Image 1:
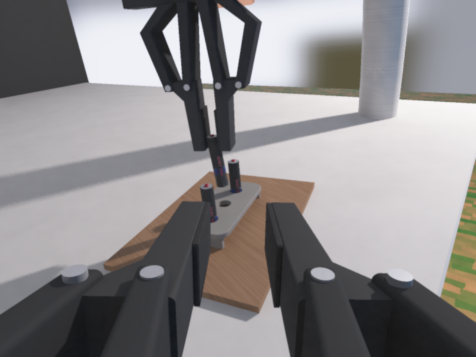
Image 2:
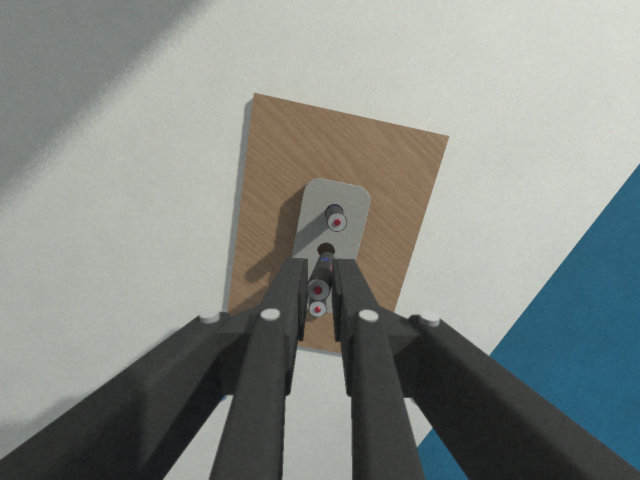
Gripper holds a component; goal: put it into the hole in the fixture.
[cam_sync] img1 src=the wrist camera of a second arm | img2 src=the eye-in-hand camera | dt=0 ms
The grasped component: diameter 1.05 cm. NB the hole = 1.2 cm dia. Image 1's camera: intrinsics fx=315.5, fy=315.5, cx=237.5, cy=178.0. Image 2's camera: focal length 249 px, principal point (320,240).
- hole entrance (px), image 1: (224,203)

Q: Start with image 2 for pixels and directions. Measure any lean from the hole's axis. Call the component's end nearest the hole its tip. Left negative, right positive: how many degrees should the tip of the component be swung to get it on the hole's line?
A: -6°

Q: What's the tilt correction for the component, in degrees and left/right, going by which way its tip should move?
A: 6° left
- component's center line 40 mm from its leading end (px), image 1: (213,140)
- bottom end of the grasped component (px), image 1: (222,185)

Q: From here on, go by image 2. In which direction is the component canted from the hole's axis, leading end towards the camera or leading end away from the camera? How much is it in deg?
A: away, 3°
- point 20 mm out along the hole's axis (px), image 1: (222,183)

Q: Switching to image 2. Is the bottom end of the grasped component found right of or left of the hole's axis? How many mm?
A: right, 0.4 mm
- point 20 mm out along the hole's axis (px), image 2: (326,261)
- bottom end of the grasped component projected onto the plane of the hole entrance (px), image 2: (326,250)
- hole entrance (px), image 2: (325,251)
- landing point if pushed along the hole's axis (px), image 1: (224,203)

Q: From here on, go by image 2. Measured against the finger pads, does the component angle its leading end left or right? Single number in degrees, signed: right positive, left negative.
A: 6
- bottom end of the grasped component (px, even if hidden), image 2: (327,260)
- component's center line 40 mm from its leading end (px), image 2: (319,286)
